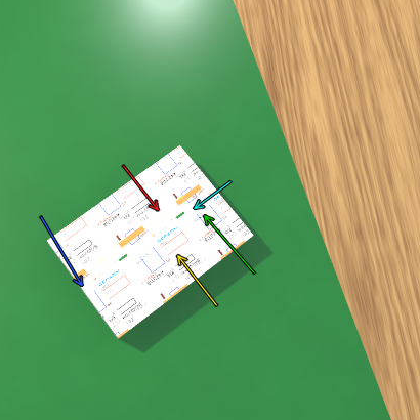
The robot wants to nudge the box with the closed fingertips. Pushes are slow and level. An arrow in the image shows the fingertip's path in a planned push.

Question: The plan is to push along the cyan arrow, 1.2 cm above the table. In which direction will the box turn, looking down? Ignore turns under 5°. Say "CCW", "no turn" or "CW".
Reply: no turn
